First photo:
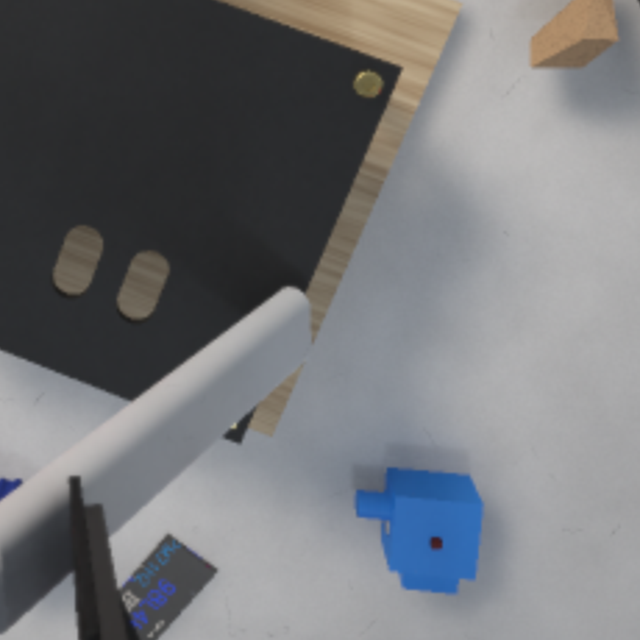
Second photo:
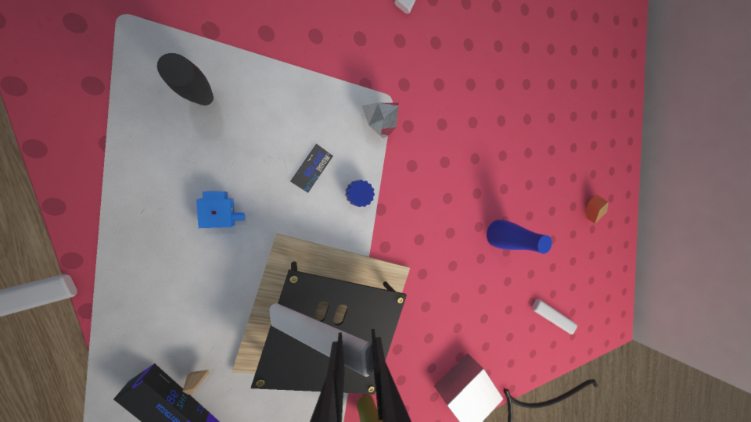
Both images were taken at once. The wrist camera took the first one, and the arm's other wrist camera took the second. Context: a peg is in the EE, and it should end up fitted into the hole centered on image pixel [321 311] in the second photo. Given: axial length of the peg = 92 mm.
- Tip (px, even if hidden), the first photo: (296, 322)
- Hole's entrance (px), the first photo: (142, 287)
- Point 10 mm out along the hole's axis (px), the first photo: (138, 307)
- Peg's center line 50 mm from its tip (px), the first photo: (158, 436)
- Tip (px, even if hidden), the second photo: (274, 314)
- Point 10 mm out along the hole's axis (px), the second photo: (322, 318)
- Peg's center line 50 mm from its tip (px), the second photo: (317, 335)
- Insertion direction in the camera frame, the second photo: [-0.32, -0.11, 0.94]
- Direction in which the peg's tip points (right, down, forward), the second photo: [-0.79, -0.01, 0.62]
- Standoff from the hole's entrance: 2.3 mm
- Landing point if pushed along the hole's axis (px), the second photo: (274, 313)
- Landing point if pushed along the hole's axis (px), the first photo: (295, 317)
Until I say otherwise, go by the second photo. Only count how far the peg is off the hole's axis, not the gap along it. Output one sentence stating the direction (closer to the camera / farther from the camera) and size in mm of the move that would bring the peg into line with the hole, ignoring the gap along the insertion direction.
Move it 4.6 mm farther from the camera.
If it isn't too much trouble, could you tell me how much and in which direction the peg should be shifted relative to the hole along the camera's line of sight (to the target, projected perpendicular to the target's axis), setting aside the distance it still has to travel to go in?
4.6 mm away from the camera
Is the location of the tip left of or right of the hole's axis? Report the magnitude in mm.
Left, 34.0 mm
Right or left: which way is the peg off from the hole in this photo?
It's off to the left.
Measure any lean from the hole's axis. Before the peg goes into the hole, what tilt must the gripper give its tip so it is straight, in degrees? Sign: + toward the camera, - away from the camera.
+5°
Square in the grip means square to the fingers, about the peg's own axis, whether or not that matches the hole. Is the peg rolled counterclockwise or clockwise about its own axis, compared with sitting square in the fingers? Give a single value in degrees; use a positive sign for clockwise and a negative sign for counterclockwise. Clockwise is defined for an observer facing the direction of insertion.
-2
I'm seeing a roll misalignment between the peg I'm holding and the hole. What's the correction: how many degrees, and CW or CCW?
22° CW
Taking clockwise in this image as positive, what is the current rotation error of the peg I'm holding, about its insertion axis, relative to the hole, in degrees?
-22°
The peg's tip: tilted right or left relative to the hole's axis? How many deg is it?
Left, 33°
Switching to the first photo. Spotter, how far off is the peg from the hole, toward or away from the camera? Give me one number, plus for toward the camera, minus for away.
-6.0 mm
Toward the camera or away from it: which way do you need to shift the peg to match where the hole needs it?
Toward
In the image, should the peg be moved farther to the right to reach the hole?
No
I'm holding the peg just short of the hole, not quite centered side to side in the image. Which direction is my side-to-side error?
Rightward.
